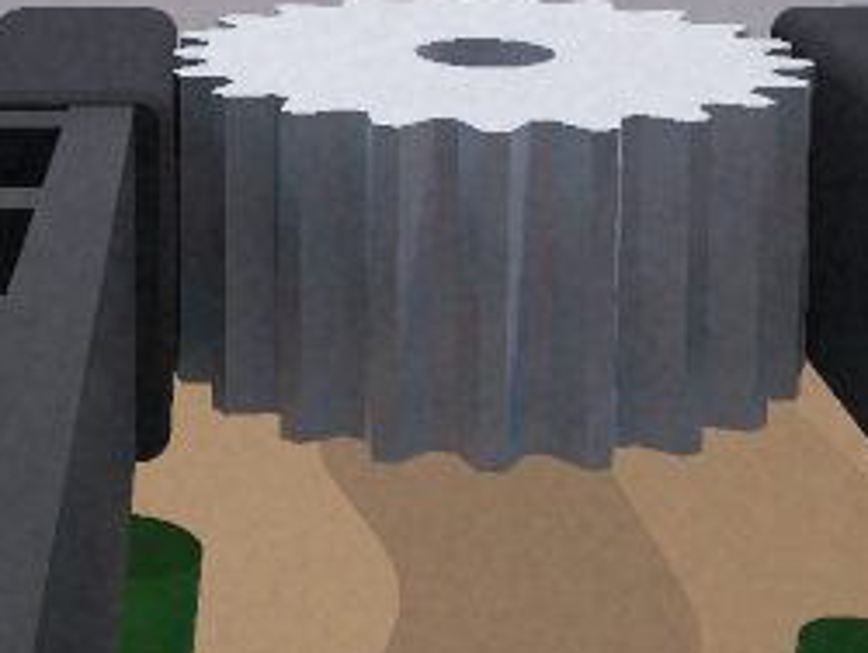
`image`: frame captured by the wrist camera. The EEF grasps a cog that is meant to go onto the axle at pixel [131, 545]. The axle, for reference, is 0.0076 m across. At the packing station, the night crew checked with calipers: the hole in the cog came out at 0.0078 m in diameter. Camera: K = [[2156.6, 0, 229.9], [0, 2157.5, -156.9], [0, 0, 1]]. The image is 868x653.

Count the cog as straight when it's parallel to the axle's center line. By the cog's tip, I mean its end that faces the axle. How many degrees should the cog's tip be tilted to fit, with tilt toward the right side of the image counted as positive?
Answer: -5.3°
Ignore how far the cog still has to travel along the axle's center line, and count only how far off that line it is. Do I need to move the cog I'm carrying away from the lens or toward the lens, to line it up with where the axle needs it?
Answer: I need to move it toward the lens.
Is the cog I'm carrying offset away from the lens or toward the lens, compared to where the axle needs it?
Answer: It's offset away from the lens.
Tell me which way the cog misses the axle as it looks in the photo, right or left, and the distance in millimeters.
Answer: Right, 17.9 millimeters
